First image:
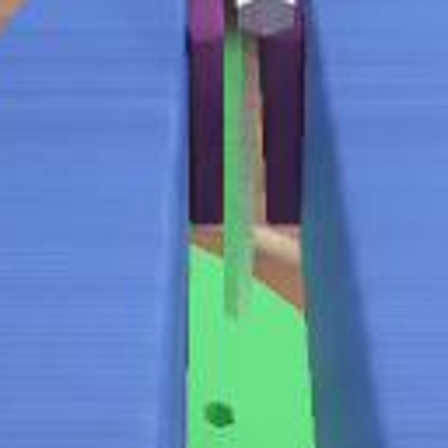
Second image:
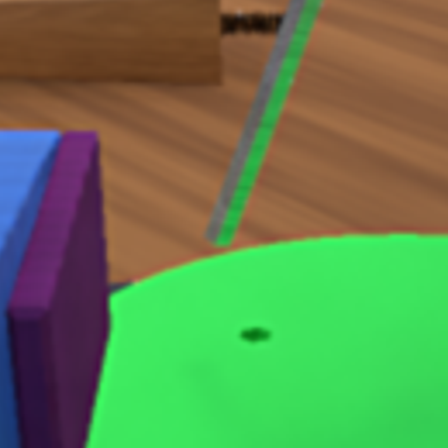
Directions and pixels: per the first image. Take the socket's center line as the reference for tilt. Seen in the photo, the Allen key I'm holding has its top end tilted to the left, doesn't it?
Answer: Yes

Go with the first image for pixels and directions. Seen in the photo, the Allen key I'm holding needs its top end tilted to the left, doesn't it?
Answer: No

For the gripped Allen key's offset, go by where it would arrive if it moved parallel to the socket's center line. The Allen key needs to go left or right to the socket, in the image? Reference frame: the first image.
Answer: Right

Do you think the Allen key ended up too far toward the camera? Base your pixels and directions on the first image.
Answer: No

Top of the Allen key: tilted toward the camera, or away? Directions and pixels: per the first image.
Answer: Toward

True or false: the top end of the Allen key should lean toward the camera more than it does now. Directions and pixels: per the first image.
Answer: False
